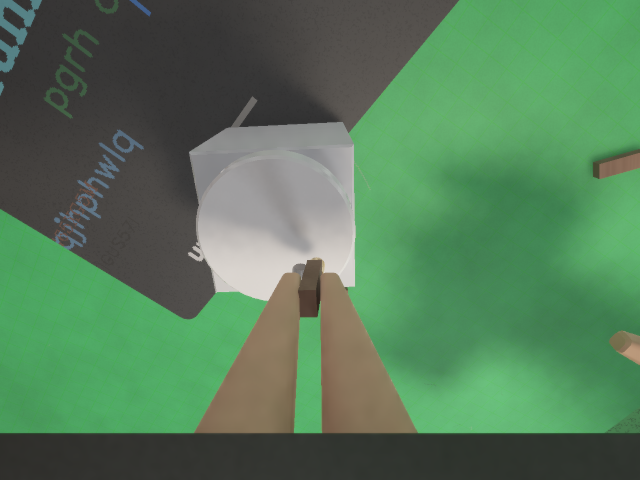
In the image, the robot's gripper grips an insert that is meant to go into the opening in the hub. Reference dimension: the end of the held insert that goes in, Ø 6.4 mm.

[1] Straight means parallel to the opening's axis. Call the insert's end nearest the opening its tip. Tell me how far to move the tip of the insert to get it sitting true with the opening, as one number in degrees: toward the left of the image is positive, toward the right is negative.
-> 5°
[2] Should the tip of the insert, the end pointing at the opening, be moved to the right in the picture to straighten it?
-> No
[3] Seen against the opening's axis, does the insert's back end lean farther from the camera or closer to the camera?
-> Closer
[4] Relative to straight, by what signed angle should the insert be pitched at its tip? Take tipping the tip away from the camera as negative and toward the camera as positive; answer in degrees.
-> +7°
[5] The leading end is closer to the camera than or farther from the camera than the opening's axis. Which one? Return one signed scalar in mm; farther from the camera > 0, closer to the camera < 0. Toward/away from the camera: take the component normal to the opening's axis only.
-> -7.4
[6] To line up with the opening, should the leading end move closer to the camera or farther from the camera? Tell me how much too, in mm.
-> Farther, 7.4 mm
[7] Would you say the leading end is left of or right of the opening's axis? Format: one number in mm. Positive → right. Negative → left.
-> 6.4
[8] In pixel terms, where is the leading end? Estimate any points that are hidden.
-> (316, 264)
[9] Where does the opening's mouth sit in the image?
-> (300, 270)
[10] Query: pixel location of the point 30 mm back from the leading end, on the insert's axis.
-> (308, 299)
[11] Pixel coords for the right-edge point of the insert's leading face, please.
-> (325, 265)
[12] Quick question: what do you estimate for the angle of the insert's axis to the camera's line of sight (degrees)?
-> 22 degrees
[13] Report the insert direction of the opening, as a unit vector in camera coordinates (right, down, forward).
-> [0.00, -0.41, 0.91]
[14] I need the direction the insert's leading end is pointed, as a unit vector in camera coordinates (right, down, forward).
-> [0.08, -0.29, 0.95]
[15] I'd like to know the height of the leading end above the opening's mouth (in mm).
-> 7.7 mm
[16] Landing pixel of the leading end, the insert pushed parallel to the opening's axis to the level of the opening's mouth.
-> (316, 255)
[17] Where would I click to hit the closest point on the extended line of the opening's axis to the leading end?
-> (299, 280)
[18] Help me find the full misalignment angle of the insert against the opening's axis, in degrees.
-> 9 degrees
